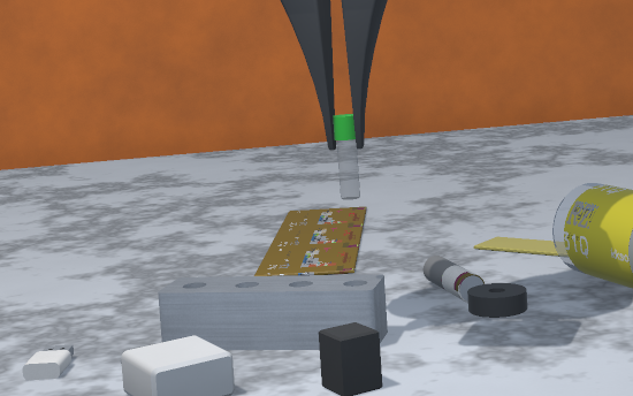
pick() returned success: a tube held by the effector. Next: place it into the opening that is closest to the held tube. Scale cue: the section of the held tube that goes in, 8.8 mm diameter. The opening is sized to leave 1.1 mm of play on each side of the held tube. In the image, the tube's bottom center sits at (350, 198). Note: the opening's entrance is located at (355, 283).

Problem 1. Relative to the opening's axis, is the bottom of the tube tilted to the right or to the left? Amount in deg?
0°
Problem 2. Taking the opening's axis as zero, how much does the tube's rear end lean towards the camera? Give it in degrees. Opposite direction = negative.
0
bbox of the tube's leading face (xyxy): [341, 196, 359, 199]
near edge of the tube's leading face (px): (350, 199)
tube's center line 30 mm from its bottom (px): (345, 131)
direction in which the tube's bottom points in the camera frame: [0.07, 1.00, 0.06]
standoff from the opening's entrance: 38.3 mm
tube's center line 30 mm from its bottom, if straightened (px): (346, 131)
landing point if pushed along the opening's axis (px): (356, 283)
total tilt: 0°
